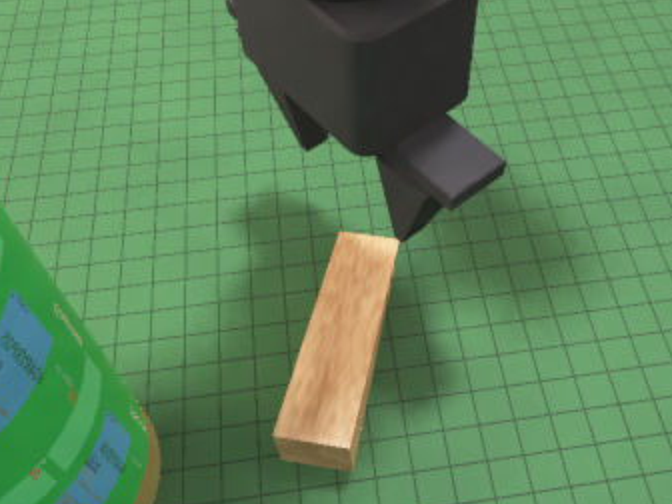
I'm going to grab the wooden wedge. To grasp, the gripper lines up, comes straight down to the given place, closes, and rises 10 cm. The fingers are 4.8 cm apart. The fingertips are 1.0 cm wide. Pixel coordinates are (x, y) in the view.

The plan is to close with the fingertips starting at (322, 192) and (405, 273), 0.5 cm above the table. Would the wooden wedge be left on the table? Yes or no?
Yes
